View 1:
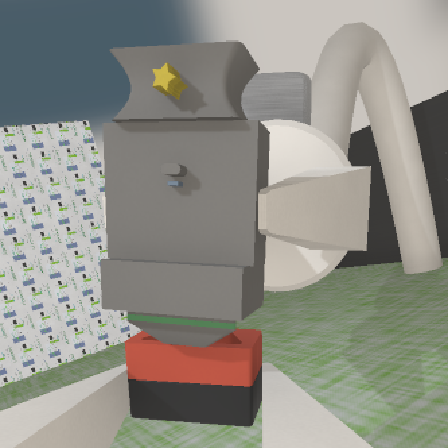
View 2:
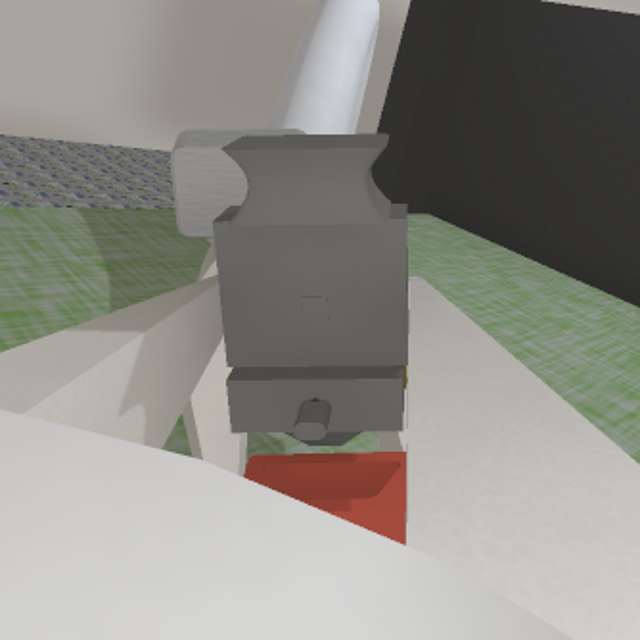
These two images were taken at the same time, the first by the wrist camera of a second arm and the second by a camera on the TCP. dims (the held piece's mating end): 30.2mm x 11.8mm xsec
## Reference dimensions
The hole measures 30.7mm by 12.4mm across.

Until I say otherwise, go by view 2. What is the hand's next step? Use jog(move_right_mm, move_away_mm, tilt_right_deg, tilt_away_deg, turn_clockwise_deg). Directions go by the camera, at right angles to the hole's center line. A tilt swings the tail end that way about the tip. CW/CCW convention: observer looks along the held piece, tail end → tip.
jog(0.7, -12.7, 2, 3, -4)
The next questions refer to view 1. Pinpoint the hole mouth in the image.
x=196, y=336
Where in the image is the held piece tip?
x=187, y=343
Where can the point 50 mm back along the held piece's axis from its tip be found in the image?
x=187, y=150
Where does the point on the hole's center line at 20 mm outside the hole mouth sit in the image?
x=193, y=270
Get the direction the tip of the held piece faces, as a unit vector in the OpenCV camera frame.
[-0.04, 0.98, 0.21]
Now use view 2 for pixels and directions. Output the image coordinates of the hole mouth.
x=330, y=480
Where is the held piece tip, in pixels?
x=326, y=439
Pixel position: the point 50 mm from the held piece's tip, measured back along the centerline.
x=315, y=236
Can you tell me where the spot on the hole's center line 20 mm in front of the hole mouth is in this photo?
x=329, y=395
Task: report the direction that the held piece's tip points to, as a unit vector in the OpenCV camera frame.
[0.01, 0.97, 0.26]
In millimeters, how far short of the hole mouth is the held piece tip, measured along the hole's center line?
1.7 mm
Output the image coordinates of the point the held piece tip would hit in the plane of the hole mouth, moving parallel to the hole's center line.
x=326, y=446
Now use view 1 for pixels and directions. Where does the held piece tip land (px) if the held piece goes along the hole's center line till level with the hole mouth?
x=187, y=349
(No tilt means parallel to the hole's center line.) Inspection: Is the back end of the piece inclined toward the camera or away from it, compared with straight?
The back end is inclined 2° away from the camera.
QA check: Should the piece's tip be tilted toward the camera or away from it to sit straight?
The tip should be tilted 2° away from the camera.
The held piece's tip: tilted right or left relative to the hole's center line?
Left
